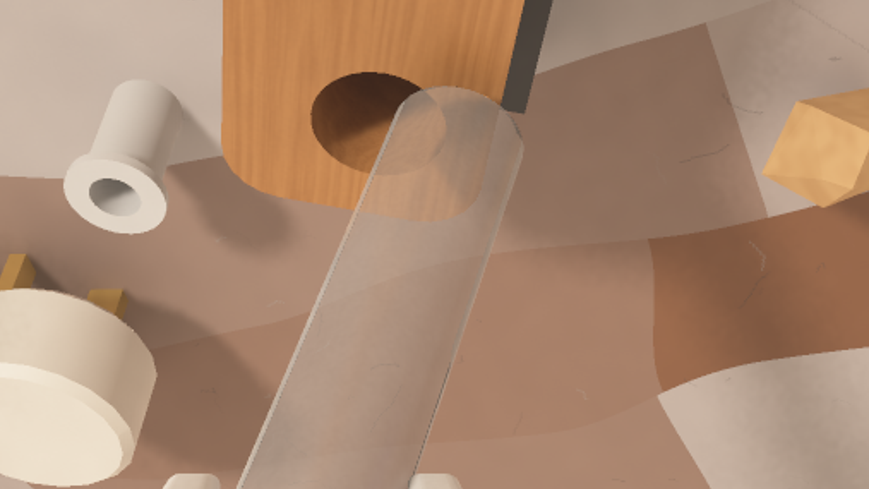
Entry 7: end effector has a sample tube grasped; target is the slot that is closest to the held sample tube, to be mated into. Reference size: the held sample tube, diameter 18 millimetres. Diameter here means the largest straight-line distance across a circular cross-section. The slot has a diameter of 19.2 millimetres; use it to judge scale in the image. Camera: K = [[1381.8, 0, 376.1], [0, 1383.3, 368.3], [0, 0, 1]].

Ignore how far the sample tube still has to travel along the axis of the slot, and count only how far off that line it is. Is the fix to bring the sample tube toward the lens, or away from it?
Away from the lens, 5.9 mm.
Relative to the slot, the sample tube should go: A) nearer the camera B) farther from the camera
B
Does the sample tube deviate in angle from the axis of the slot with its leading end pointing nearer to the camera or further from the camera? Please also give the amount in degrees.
nearer, 1°
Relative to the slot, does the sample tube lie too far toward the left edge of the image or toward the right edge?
It lies too far toward the right edge.
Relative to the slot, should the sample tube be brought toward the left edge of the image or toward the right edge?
It should be brought toward the left edge.
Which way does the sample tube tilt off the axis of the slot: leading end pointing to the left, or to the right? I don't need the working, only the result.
right
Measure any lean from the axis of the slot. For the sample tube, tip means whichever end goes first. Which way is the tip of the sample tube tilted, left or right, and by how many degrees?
Right, 8 degrees
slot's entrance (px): (378, 125)
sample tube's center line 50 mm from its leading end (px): (348, 427)
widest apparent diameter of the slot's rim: 137 px
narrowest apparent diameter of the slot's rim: 101 px
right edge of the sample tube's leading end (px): (517, 151)
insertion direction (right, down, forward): [0.14, -0.79, 0.60]
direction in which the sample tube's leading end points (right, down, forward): [0.29, -0.76, 0.58]
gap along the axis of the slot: 5.0 mm
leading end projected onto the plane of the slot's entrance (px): (463, 109)
